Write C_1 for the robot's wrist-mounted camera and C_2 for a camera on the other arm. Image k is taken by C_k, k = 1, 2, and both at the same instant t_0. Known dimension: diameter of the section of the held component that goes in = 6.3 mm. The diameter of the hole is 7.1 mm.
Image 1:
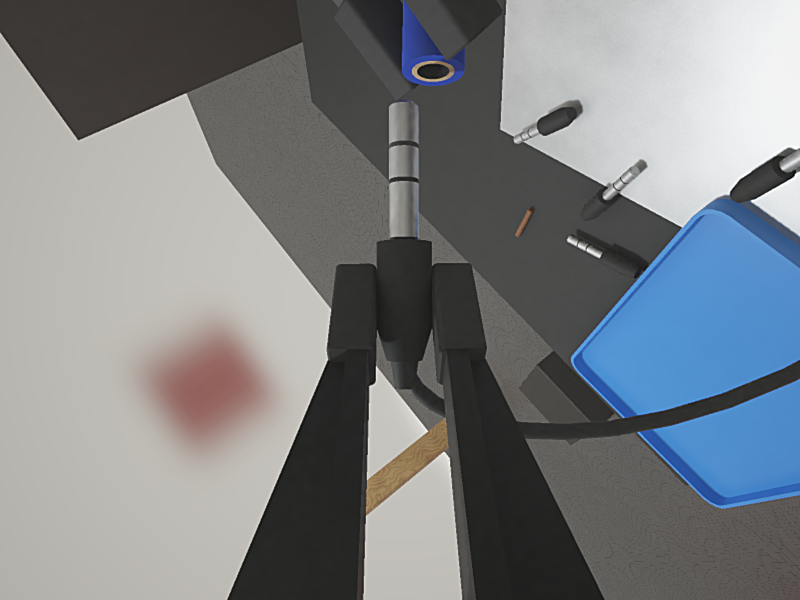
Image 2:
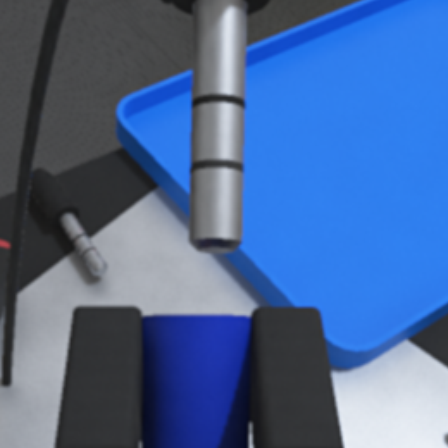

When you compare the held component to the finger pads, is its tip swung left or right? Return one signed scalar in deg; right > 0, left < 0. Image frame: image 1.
0
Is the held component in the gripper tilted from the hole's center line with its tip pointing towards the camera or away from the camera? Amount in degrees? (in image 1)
towards, 2 degrees
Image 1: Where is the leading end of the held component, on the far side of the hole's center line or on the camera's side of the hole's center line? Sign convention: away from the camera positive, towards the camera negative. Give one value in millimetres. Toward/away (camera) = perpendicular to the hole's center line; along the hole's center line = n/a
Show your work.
Image 1: tip at (403, 103), hole at (433, 71)
Image 2: tip at (215, 250), hole at (196, 316)
Let g be the gap along the axis, d the offset away from image 1's camera, and s the offset to the right in image 1
s ≈ -6.3 mm
In image 1 it looks 6.2 mm out along the axis: 0.9 g + 0.44 d + 0.01 s = 6.2
In image 2 it looks 2.2 mm across the axis (right is positive): 0.87 d - 0.5 s = 2.2
Solving: g = 7.5 mm, d = -1.1 mm
Answer: -1.1
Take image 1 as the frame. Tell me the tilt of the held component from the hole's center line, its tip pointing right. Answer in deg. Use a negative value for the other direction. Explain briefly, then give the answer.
Tip at (403, 103)
50 mm back along its center line: (404, 335)
If it were straight, that would be at (398, 335)
The difference has a component of 5.3 px right
At about 4.67 px/mm, that's 5.3 / 4.67 = 1.1 mm
Its tail end leans asin(1.1 / 50) = 1° that way, so its tip points left
Answer: -1
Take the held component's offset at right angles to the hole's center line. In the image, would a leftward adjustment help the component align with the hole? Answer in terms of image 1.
No
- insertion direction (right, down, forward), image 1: [0.02, -1.00, 0.03]
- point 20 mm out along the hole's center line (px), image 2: (197, 156)
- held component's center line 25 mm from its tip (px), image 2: (219, 39)
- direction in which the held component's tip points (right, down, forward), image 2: [-0.02, 1.00, 0.00]
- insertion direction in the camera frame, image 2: [-0.01, 1.00, 0.03]
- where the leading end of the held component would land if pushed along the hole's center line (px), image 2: (214, 314)
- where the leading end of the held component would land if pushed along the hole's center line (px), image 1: (404, 68)
